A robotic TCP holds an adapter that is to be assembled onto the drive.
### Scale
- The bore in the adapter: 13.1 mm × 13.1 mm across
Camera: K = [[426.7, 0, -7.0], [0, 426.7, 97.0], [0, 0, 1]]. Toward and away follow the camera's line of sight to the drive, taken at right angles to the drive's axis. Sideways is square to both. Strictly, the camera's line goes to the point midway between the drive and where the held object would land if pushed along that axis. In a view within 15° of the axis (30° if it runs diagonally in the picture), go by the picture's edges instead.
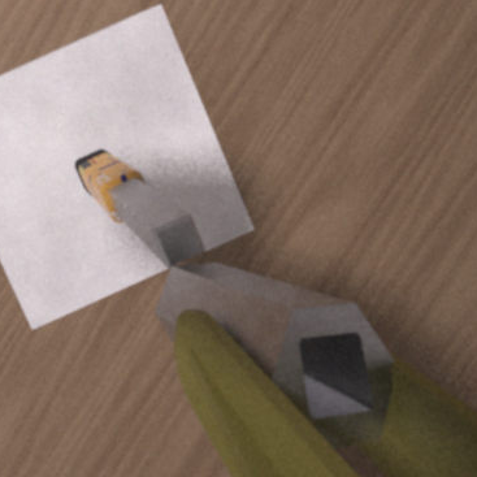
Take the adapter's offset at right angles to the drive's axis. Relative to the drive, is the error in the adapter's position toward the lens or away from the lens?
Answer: Away from the lens
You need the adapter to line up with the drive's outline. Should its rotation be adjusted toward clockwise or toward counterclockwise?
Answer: It should be adjusted toward counterclockwise.
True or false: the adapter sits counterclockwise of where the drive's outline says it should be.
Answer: False.
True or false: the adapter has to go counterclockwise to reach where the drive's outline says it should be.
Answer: True.
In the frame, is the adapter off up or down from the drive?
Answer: down
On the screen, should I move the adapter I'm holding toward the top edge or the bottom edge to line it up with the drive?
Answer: top
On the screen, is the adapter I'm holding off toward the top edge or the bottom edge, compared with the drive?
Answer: bottom
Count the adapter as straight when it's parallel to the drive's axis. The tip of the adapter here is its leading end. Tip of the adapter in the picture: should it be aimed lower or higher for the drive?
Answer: higher
